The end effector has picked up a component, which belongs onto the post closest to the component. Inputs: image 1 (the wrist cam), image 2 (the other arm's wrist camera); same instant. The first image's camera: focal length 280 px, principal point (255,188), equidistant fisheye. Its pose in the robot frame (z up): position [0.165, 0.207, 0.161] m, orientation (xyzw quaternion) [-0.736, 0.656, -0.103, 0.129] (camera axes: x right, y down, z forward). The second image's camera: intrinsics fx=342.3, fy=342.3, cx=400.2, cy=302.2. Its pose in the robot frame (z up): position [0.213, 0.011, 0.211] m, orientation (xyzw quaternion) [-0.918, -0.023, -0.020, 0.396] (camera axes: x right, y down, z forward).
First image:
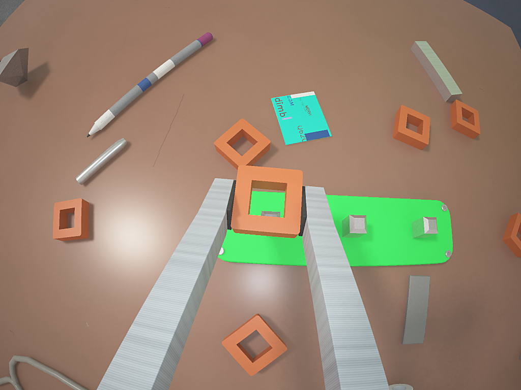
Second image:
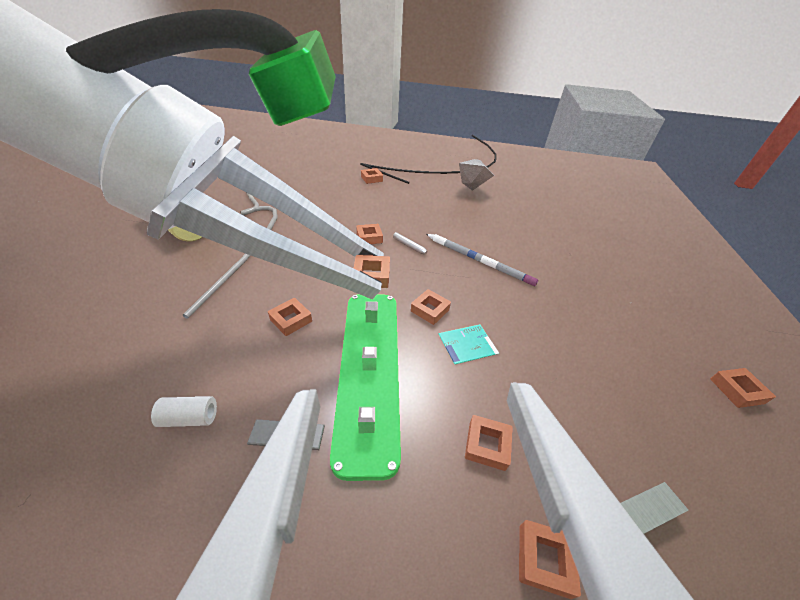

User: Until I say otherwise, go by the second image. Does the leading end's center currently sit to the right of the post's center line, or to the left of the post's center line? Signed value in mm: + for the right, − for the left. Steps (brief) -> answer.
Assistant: Leading end at (371,276), post at (371,304)
Gap along the axis ≈ 26.0 mm
Pushed straight on, it lands at (371,302)
Its miss has a component of 0.3 px to the right
Scale that way ≈ 1.27 px/mm
Offset = 0.3 / 1.27 = 0.2 mm
Answer: +0.2
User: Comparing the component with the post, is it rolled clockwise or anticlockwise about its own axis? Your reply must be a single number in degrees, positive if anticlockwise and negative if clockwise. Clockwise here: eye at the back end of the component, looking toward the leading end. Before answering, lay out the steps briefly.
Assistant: Across its leading end, its midline runs from (354,275) to (389,277)
Matched to the post, that would run from (354,276) to (389,276)
So it's rolled about 2° clockwise
Answer: -2
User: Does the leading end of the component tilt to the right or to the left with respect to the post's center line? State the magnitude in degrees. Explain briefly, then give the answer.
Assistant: Leading end at (371,276)
10 mm back along its center line: (371,265)
If it were straight, that would be at (371,265)
The difference has a component of 0.0 px to the right
At about 1.4 px/mm, that's 0.0 / 1.4 = 0.0 mm
Its back end leans asin(0.0 / 10) = 0° that way
Answer: 0°
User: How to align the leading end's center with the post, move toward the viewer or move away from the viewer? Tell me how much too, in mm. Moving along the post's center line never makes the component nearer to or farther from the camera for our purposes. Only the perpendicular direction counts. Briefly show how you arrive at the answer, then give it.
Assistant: The second image: leading end at (371,276), post at (371,304)
The first image: leading end at (267,205), post at (270,219)
Let g be the gap along the axis, d the offset away from the second image's camera, and s the offset to the right in the second image
s ≈ 0.2 mm
In the second image it looks 20.3 mm out along the axis: 0.72 g + 0.69 d = 20.3
In the first image it looks -2.2 mm across the axis (right is positive): -0.99 d - 0.14 s = -2.2
Solving: g = 26.1 mm, d = 2.2 mm
Answer: Toward, 2.2 mm
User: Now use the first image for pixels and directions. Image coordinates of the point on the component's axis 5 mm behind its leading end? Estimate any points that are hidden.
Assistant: (267,201)
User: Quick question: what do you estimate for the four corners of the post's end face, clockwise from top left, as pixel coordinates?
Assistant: (265,213), (276,214), (276,225), (264,225)
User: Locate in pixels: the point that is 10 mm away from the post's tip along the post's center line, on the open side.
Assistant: (271,215)
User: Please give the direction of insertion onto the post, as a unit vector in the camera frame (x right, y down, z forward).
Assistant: [0.02, 0.32, 0.95]
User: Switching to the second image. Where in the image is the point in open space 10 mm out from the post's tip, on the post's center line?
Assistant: (371,294)
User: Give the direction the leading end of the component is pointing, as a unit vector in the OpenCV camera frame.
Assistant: [-0.06, 0.73, 0.69]
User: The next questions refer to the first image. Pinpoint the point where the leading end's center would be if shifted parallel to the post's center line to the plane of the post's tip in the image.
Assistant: (266,219)
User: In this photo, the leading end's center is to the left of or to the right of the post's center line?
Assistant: Left
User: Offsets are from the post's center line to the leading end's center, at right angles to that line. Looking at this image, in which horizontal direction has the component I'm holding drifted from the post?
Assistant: To the left.
